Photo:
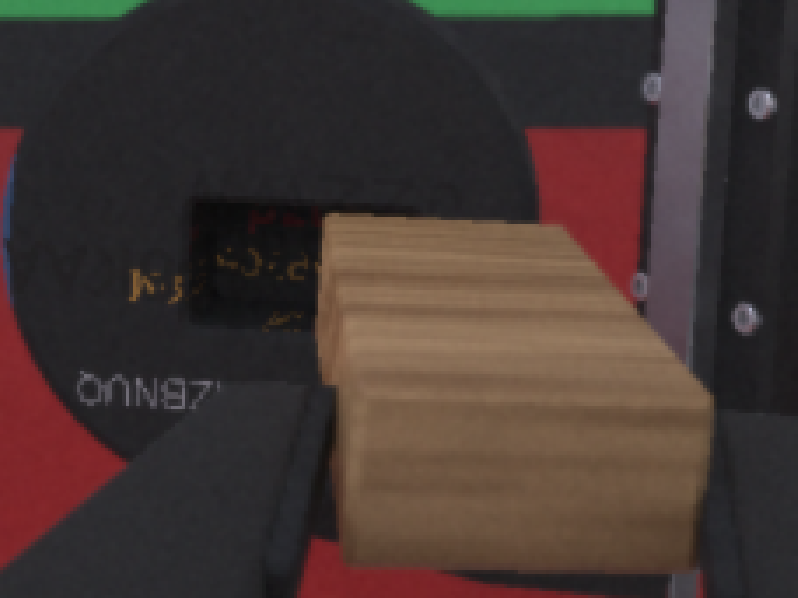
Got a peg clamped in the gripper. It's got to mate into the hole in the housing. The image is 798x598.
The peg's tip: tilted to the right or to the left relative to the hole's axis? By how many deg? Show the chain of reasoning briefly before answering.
Tip at (440, 280)
50 mm back along its center line: (506, 426)
If it were straight, that would be at (402, 401)
The difference has a component of 103.0 px to the right
At about 12.4 px/mm, that's 103.0 / 12.4 = 8.3 mm
Its rear end leans asin(8.3 / 50) = 10° that way, so its tip points to the left
So: Left, 10 deg

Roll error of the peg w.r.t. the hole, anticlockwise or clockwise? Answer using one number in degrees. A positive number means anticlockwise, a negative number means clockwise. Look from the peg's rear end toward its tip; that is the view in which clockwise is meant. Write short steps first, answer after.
Across its tip, its midline runs from (328, 275) to (550, 285)
Matched to the hole, that would run from (328, 277) to (551, 283)
So it's rolled about 1° clockwise
So: -1

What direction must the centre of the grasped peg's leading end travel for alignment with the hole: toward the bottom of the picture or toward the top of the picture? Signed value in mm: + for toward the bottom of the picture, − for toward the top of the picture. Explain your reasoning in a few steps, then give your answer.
Tip at (440, 280), hole at (302, 271)
Gap along the axis ≈ 18.9 mm
Pushed straight in, it lands at (450, 250)
Its miss has a component of 21.3 px toward the top of the picture
Scale that way ≈ 7.99 px/mm
Offset = 21.3 / 7.99 = 2.7 mm
So: +2.7

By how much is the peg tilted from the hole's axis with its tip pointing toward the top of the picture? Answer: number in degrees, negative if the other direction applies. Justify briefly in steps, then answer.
Tip at (440, 280)
50 mm back along its center line: (506, 426)
If it were straight, that would be at (402, 401)
The difference has a component of 26.6 px toward the bottom of the picture
At about 12.11 px/mm, that's 26.6 / 12.11 = 2.2 mm
Its rear end leans asin(2.2 / 50) = 3° that way, so its tip points toward the top of the picture
So: +3

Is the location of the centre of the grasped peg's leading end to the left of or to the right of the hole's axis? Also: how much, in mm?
Right, 18.4 mm

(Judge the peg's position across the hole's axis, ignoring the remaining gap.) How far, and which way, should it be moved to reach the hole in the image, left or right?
18.4 mm left

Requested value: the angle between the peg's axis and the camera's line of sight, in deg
15 deg

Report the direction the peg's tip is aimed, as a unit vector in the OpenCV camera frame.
[-0.14, -0.15, 0.98]

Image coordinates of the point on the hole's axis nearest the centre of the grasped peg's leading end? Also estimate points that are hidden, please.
(277, 303)
